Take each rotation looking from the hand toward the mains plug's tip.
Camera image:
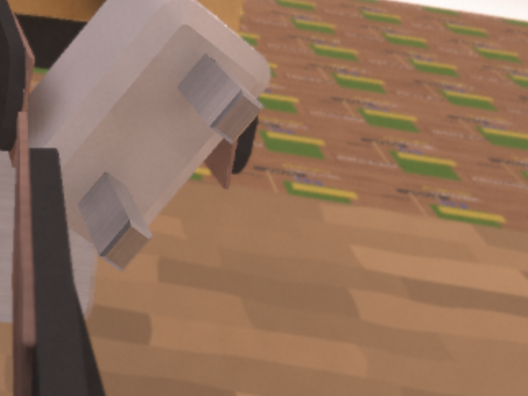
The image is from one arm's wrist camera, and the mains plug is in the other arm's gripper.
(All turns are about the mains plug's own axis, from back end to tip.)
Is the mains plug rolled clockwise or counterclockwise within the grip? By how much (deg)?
counterclockwise, 30°
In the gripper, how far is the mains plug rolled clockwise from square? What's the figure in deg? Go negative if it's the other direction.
-30
